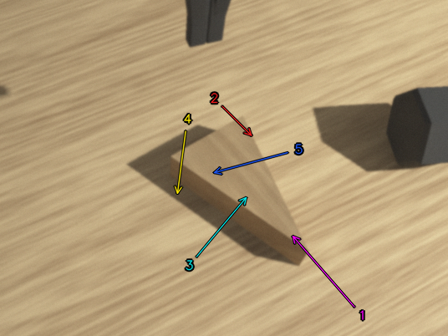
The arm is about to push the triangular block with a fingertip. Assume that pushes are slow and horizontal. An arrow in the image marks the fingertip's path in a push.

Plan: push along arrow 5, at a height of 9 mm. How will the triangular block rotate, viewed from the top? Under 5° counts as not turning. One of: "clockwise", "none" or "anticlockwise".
anticlockwise
